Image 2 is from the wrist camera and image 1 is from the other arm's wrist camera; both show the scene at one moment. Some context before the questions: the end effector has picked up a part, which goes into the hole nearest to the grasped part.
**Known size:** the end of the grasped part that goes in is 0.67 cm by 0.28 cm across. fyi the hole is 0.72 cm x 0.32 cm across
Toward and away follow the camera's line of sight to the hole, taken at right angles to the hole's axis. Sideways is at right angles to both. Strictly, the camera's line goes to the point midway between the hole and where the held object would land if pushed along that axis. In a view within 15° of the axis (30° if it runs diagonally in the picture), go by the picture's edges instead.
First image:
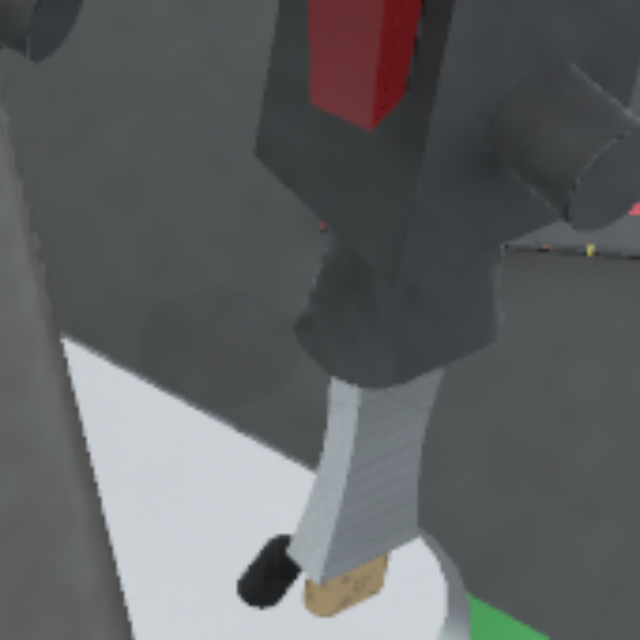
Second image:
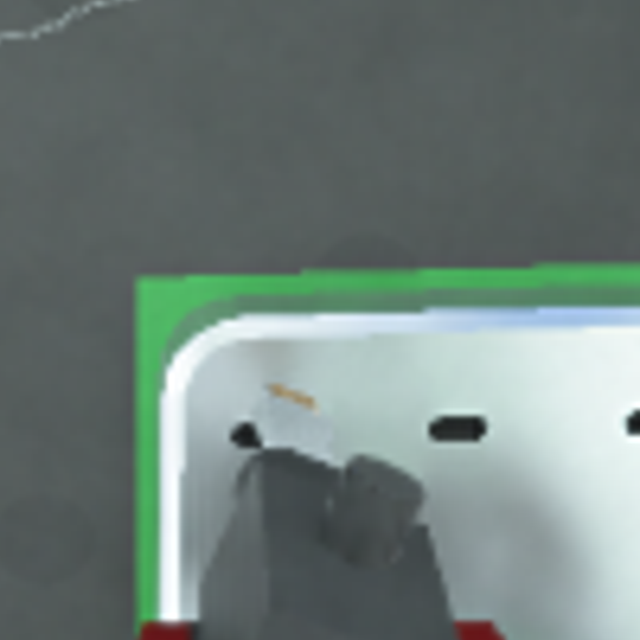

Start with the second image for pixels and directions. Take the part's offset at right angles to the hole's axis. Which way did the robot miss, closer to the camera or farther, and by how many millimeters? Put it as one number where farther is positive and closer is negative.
-5 mm
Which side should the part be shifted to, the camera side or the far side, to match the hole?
The far side, 5 mm.
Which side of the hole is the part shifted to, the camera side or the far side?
The camera side, 5 mm.
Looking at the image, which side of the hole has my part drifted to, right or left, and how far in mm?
Right, 5 mm
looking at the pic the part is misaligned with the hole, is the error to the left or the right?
to the right
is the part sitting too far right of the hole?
yes
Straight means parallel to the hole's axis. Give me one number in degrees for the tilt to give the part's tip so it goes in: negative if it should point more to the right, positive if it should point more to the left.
+6°
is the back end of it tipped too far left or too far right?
left
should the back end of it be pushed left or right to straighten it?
right
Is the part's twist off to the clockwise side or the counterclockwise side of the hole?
clockwise
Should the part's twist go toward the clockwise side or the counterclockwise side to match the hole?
counterclockwise
